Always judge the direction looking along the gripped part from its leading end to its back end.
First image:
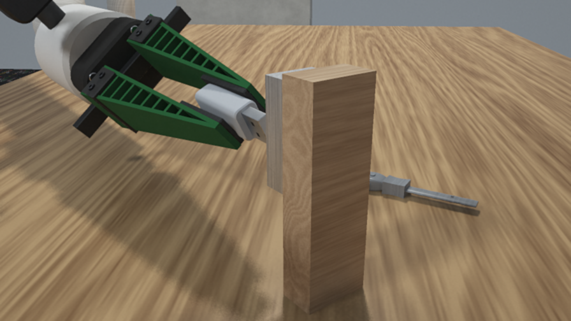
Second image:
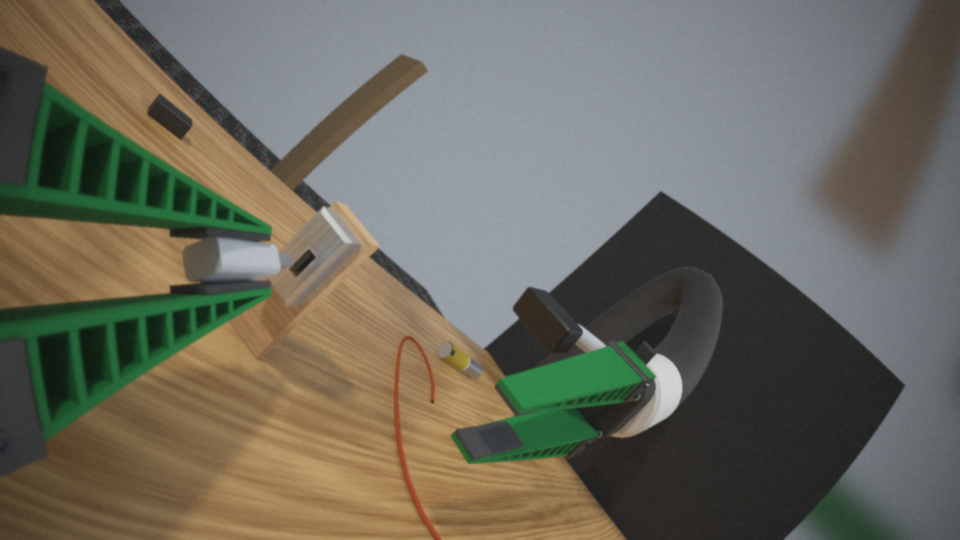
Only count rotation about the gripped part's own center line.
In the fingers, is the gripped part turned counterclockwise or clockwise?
clockwise
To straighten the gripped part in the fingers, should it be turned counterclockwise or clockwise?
counterclockwise
